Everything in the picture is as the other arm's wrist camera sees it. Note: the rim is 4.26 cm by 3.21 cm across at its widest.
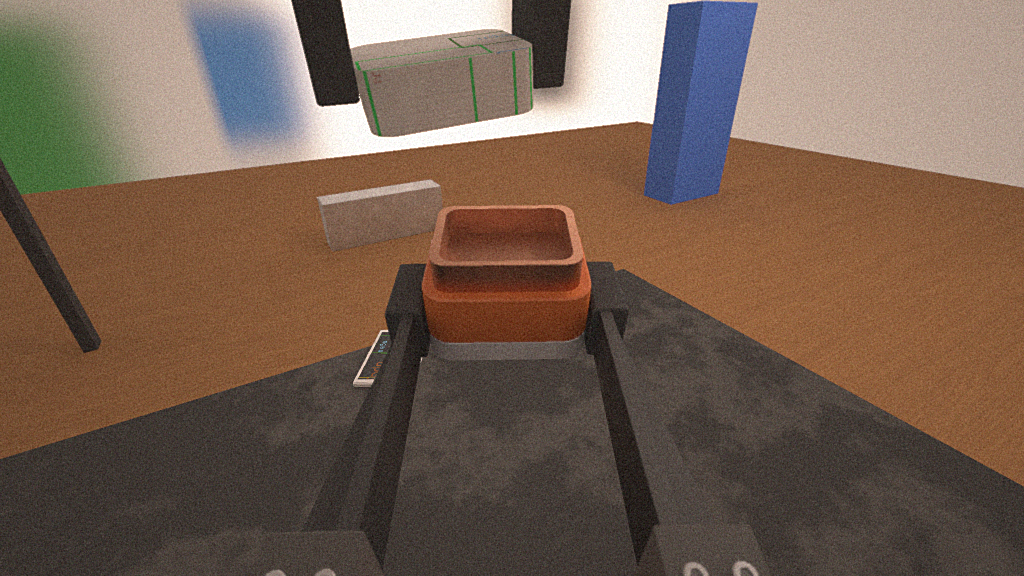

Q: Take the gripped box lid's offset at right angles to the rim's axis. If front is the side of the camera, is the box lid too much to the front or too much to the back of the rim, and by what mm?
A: Too much to the back, 27.6 mm.

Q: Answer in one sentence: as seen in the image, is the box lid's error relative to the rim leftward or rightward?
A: Its error is leftward.

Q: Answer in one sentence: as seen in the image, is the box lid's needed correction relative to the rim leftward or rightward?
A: Its needed correction is rightward.

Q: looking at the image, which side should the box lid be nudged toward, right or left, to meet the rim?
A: right

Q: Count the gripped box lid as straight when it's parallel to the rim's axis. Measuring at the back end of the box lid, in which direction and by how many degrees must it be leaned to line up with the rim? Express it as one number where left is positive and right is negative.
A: -3°

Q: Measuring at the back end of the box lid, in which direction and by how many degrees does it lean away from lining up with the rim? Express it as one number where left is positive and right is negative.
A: +3°
